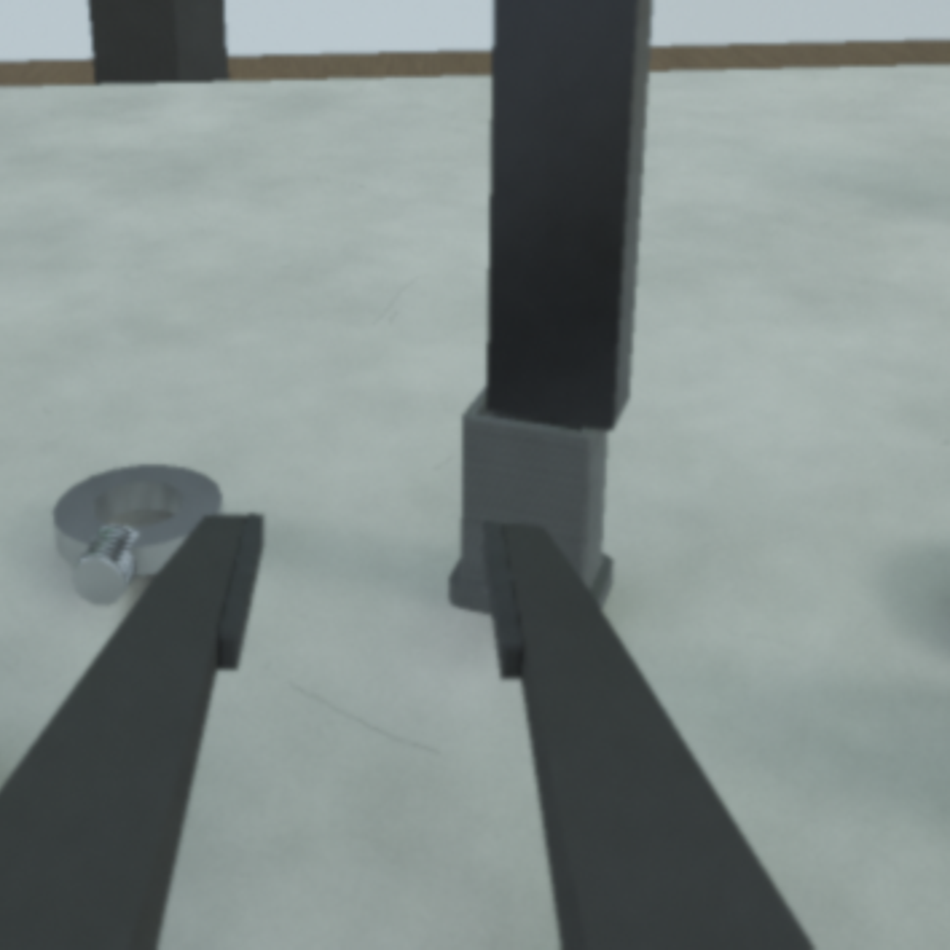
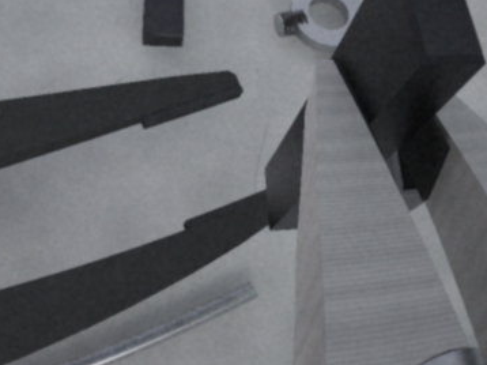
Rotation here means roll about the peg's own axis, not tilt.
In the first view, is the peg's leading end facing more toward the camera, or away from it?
Away
